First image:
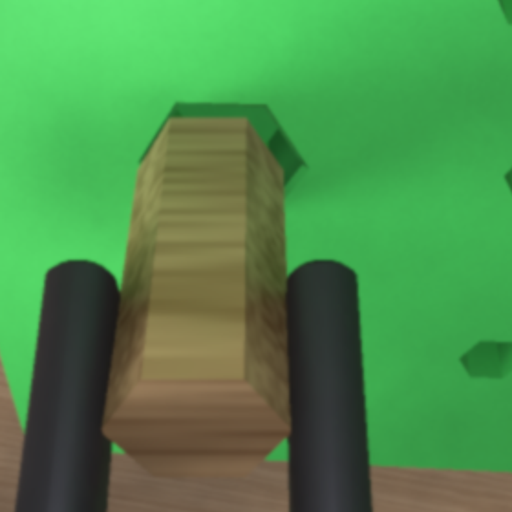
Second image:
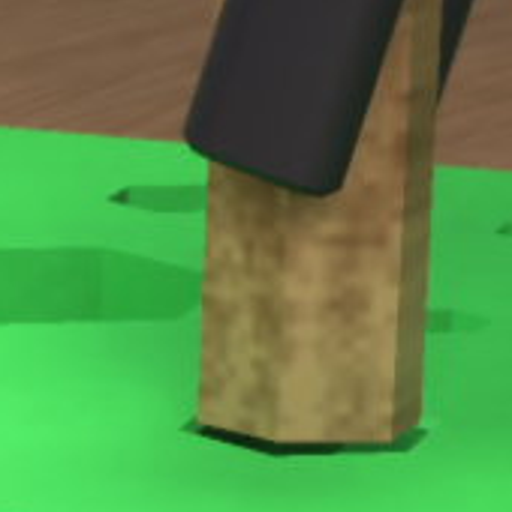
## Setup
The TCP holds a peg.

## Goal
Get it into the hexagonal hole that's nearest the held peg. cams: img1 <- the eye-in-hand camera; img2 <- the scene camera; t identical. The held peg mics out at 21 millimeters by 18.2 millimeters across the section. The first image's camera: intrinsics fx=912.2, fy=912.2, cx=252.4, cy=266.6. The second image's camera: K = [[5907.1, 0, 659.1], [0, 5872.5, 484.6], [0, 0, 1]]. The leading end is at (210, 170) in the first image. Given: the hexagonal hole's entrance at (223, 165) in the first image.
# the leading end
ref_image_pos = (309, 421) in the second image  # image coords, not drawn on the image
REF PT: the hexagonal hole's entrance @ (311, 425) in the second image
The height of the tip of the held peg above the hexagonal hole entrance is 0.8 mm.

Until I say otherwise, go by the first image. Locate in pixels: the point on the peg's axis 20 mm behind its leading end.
(205, 267)

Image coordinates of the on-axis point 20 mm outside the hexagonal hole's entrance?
(210, 262)

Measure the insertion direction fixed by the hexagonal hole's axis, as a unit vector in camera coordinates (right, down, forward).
[0.06, -0.70, 0.71]

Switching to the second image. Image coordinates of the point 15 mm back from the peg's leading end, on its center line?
(316, 260)

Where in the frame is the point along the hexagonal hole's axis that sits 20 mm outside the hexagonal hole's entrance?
(317, 211)

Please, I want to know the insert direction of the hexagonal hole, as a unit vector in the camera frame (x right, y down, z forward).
[-0.04, 0.97, 0.25]

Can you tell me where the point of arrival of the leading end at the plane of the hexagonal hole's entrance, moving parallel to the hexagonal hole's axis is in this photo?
(308, 429)

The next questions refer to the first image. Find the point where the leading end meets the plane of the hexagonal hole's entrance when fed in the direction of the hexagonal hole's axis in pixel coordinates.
(210, 167)

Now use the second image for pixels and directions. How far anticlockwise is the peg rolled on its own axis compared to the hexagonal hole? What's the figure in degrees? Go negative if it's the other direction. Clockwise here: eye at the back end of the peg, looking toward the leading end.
0.0

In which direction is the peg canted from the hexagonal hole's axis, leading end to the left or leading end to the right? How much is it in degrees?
0.9° left

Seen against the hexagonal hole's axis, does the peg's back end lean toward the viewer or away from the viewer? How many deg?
3.2° away

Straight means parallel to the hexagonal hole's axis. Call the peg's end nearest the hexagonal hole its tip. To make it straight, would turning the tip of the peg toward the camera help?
No

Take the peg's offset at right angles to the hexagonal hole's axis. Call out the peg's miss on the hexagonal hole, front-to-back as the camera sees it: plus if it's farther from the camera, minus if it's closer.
-1.8 mm

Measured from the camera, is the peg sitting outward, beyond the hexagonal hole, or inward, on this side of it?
Inward
